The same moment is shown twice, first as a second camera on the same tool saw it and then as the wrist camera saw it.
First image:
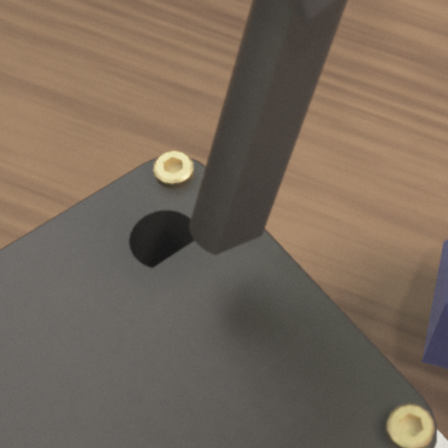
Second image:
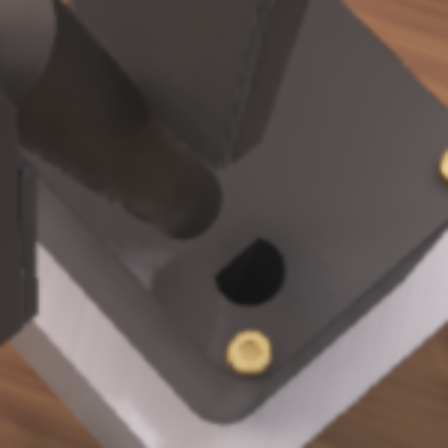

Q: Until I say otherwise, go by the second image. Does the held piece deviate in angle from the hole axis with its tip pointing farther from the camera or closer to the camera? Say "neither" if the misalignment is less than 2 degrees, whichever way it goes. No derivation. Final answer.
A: farther
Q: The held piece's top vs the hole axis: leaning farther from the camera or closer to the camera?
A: closer
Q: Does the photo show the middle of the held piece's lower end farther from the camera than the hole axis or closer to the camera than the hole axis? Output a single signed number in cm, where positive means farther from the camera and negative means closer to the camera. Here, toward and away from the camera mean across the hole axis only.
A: 0.30
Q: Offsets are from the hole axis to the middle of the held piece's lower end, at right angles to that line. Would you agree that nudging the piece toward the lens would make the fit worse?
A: No
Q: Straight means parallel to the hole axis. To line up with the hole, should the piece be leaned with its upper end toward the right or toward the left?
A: Its upper end should be leaned toward the right.
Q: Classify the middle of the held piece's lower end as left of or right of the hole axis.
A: left
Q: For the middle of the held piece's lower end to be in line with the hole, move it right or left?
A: right
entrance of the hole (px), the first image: (164, 239)
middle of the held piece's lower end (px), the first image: (226, 231)
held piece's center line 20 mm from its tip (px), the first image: (258, 130)
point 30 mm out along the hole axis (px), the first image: (140, 126)
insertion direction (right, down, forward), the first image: [-0.03, 0.52, 0.85]
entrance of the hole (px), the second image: (249, 271)
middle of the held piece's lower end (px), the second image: (185, 201)
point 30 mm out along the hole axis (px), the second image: (281, 193)
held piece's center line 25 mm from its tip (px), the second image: (150, 171)
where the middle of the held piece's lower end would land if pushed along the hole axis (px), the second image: (178, 235)
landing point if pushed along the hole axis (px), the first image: (230, 275)
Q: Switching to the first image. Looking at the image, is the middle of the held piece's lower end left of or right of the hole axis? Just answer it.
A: right
